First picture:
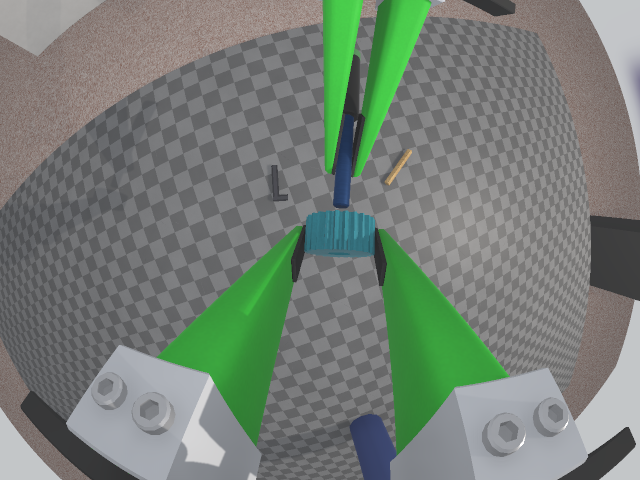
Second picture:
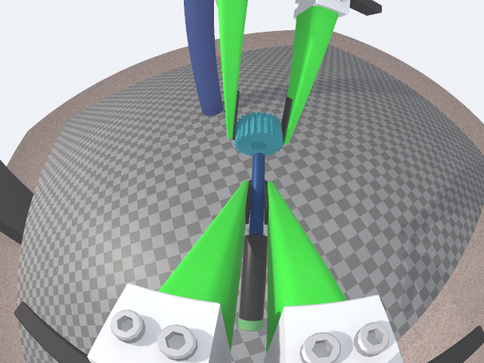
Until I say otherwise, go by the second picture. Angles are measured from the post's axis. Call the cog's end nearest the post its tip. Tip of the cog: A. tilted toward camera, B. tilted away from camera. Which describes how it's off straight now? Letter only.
B
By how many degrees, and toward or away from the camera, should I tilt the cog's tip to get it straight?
3 degrees, toward the camera.
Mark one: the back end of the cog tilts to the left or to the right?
left
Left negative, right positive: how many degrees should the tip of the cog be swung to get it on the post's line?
-2°
